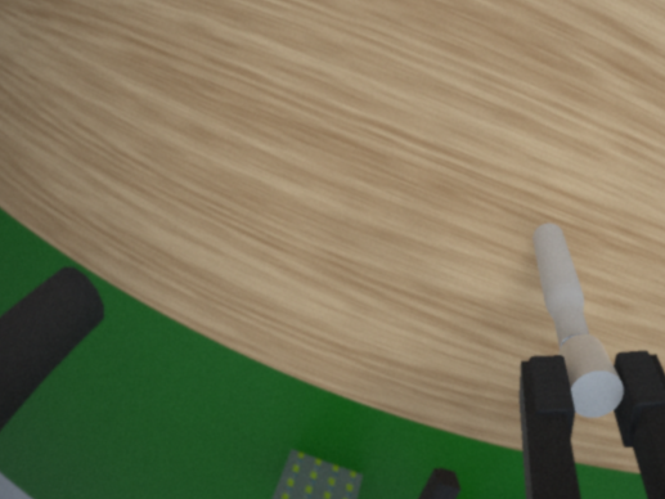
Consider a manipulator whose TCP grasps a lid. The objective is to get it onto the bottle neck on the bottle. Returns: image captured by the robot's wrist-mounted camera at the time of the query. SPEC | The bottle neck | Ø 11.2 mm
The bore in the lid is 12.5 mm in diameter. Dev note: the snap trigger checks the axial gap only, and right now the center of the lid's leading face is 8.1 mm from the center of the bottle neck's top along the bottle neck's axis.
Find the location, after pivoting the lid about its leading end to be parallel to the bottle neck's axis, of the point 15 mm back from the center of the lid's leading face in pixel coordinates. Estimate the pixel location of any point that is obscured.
(589, 386)
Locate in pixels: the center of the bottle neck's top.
(576, 347)
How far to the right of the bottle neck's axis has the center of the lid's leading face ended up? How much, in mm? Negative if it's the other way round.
1.0
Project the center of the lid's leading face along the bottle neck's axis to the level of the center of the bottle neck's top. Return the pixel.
(577, 340)
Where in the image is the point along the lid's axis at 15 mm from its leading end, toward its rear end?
(589, 376)
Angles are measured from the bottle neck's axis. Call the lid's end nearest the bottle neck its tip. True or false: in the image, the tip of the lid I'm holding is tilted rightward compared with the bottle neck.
False
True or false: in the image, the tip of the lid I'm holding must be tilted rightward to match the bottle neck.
True
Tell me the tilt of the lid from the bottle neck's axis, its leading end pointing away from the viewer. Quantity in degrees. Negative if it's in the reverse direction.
14
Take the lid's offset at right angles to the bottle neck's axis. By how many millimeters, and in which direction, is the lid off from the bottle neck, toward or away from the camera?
2.8 mm toward the camera
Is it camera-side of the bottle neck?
Yes.
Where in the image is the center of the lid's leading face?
(581, 355)
